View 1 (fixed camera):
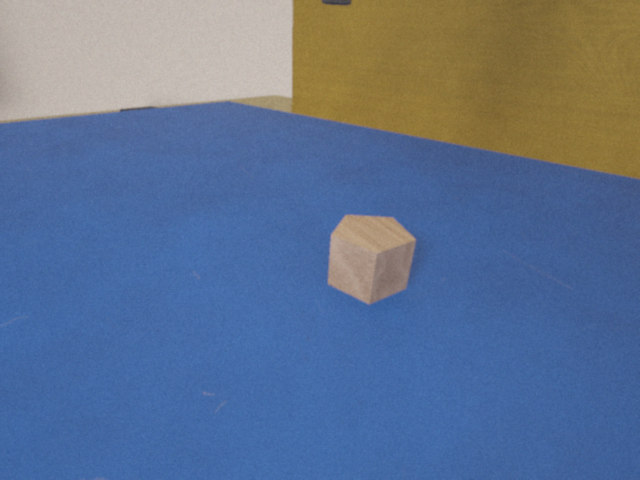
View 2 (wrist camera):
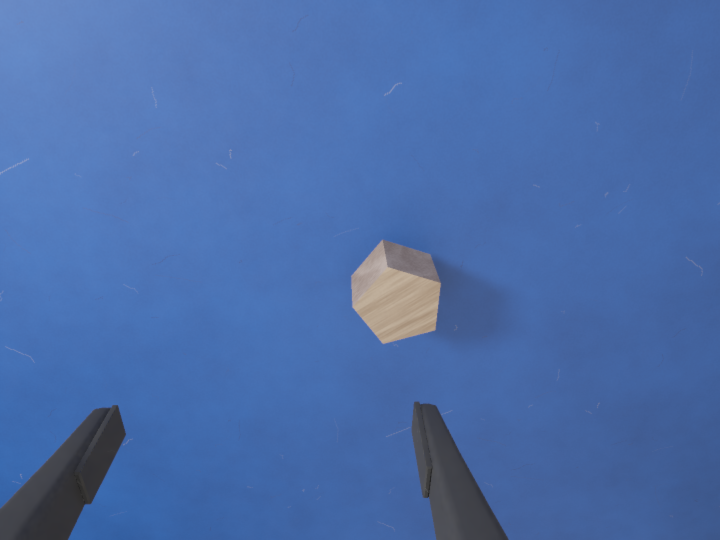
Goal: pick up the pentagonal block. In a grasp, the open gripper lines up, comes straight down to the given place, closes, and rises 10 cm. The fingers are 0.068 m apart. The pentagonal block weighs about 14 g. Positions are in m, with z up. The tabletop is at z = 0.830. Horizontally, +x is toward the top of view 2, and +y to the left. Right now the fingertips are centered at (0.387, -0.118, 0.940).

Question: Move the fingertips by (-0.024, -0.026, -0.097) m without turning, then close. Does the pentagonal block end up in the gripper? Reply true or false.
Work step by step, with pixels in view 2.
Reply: Open fingertips: (284, 293) and (440, 293)
Their height above the table: 0.013 m
Way in: clear.
The fingers overlap it by 0.013 m from their tips.
Width at the pads: 0.034 m
Once gripped, the pads press on it head-on.
Weight: about 14 g
Center of mass: (396, 291), 0.003 m horizontally from the middle of where it's gripped
The pads can hold that.
Answer: true

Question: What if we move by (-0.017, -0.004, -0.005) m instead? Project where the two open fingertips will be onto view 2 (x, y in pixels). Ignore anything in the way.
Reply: (162, 454) and (423, 450)
